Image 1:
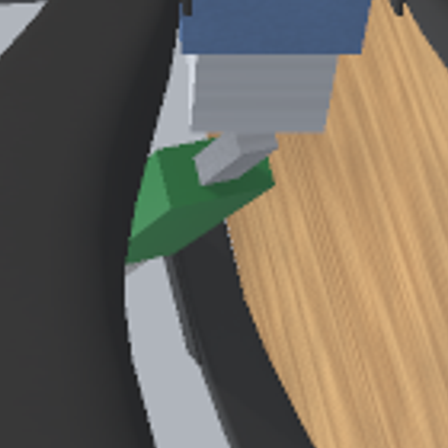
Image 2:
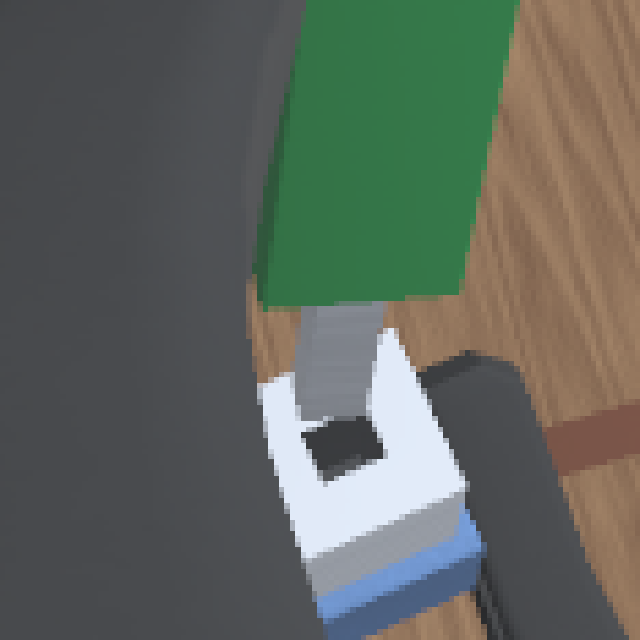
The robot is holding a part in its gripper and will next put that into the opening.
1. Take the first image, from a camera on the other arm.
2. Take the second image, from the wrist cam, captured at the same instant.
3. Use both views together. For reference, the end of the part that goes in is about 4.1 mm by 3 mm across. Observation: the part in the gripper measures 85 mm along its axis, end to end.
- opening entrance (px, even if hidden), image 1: (254, 80)
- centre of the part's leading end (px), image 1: (256, 136)
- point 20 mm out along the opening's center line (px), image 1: (241, 183)
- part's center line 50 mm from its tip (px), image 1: (137, 228)
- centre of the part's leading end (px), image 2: (328, 398)
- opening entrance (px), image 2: (344, 444)
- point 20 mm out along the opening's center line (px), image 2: (350, 369)
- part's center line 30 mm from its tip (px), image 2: (378, 92)
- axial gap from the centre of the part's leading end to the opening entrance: 12 mm
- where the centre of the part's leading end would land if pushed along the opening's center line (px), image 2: (325, 440)
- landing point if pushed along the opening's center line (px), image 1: (264, 74)
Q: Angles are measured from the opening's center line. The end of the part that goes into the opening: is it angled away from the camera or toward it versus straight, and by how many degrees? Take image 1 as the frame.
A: Toward the camera, 14°
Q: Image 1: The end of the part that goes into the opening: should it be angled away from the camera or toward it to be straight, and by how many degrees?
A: Away from the camera, 14°
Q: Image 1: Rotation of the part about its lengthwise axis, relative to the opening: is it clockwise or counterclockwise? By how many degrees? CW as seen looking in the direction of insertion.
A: clockwise, 16 degrees
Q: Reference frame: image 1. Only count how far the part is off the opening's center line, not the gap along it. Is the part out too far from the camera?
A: Yes
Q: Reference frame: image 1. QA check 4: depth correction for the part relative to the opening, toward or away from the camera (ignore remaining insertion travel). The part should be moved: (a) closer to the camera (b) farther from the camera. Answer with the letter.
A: a
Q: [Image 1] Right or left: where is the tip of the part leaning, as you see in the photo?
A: right
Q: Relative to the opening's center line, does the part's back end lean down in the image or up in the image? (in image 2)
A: up
